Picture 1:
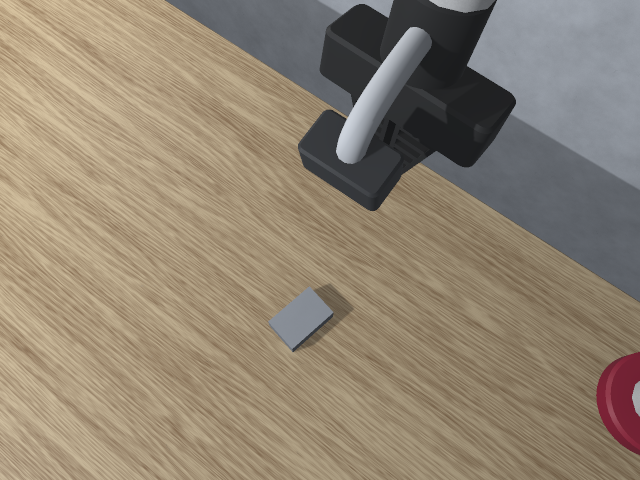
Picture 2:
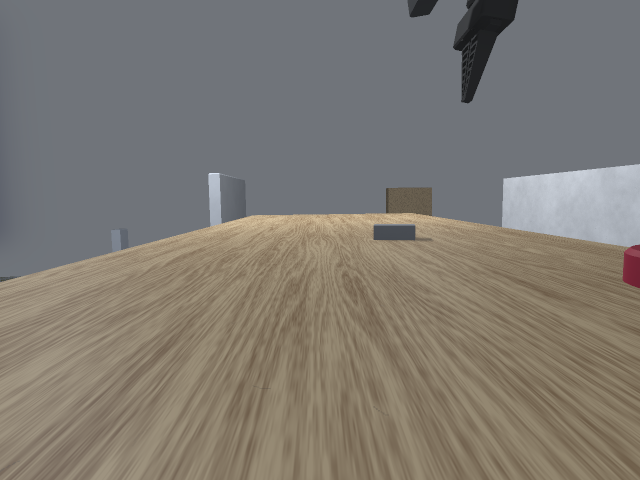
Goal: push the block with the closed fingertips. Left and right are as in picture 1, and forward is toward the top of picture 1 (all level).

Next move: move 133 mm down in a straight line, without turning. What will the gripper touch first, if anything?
Nothing
